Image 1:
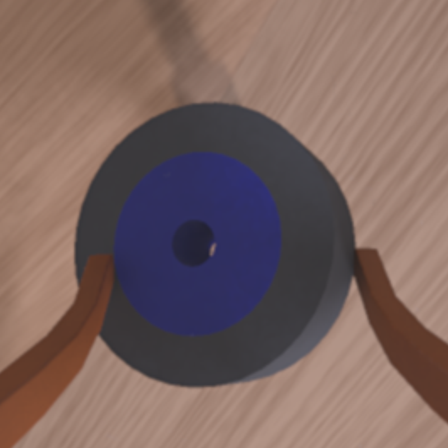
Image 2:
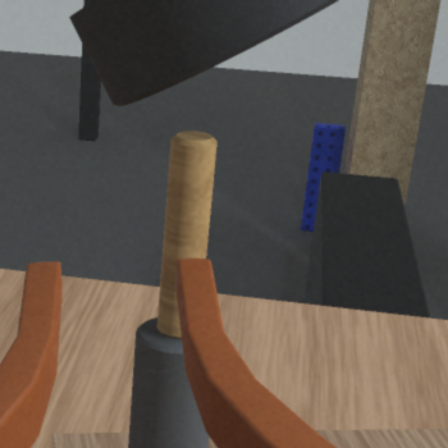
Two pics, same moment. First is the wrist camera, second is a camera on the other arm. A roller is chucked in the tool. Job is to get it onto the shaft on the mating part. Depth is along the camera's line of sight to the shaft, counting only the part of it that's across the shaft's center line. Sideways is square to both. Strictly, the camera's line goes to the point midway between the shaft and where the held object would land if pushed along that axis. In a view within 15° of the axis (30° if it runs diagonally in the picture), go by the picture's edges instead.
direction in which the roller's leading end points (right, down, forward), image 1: [0.41, 0.08, 0.91]
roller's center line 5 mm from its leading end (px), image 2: (232,13)
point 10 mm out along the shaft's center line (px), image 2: (199,75)
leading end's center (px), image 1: (230,254)
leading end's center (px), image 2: (245,39)
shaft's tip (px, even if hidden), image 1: (157,265)
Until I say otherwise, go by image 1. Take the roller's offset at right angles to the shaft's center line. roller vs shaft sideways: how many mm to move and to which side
13.5 mm, left
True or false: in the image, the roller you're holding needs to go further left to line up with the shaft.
True
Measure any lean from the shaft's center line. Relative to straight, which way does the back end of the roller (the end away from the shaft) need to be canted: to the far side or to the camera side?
Far side
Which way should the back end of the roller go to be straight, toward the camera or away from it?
Away from the camera, by 18°.
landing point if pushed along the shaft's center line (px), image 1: (235,234)
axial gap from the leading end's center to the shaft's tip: 13.1 mm
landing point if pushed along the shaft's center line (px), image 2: (237,113)
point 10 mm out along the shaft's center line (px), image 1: (148,281)
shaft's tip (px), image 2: (194,135)
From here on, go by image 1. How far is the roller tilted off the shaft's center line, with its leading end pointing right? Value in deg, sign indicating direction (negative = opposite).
26
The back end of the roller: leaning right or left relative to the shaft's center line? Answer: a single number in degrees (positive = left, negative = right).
26
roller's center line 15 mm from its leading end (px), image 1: (199,245)
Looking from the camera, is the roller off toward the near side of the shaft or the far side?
Near side
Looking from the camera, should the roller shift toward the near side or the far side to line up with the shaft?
Far side
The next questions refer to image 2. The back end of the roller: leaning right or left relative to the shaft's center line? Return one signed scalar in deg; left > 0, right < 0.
31
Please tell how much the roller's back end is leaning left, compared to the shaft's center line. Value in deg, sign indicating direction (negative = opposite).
31
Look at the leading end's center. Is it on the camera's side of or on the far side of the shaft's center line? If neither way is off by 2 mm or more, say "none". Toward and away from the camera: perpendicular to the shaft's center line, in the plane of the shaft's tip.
far side
